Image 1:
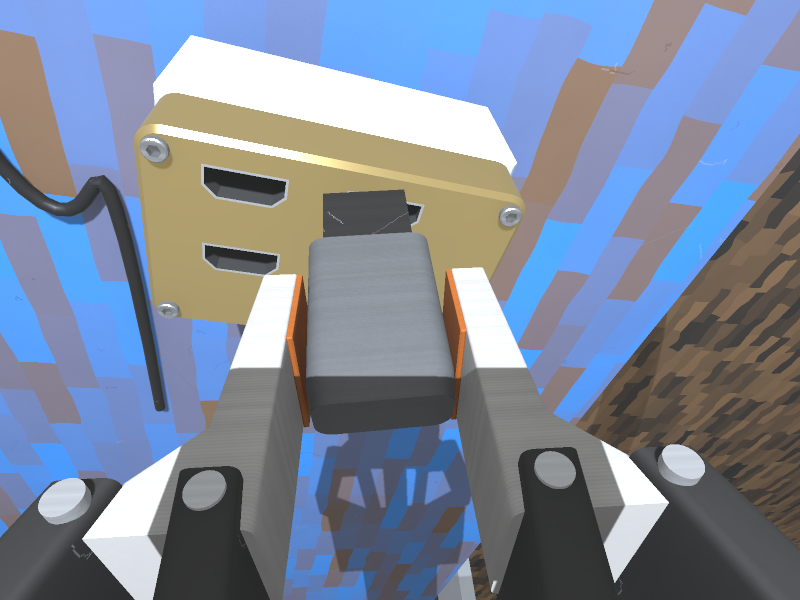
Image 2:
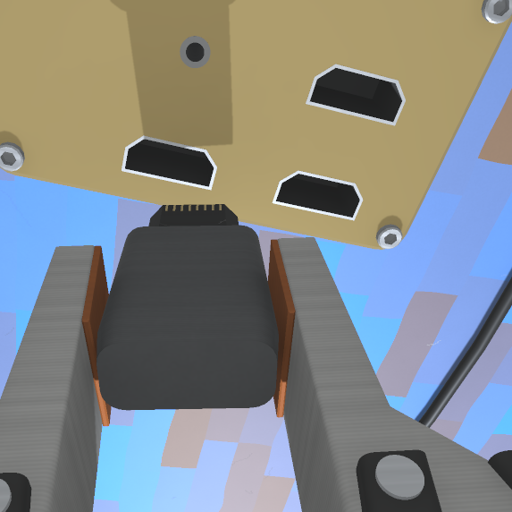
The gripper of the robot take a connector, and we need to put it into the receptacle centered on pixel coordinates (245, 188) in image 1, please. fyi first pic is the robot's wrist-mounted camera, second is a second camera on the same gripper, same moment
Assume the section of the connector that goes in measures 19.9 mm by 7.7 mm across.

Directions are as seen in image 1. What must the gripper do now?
Swing the connector's tail end 3° left and 6° toward the camera, pivoting on its tip. Turn it 14° clockwise, as seen from its tail end. Shift the connector 30.2 mm left and 7.6 mm away from the camera. Then slide it straight in.
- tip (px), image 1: (364, 203)
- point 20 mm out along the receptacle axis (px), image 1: (232, 232)
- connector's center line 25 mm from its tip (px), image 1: (371, 276)
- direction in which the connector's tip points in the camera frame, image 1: [-0.11, -0.76, 0.64]
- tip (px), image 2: (194, 220)
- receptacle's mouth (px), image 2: (320, 194)
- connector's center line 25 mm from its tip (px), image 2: (192, 269)
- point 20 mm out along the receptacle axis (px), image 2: (338, 234)
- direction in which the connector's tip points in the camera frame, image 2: [-0.02, -0.46, 0.89]
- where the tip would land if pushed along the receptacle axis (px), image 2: (193, 199)
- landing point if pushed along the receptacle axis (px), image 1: (363, 181)

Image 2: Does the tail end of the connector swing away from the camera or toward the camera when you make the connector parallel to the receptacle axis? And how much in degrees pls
away, 6°
